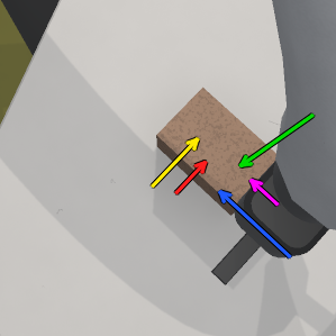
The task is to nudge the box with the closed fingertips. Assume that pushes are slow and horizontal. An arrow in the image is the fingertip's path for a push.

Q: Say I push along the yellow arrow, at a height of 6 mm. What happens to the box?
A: It slides, and turns clockwise by about 35° (seen from above).
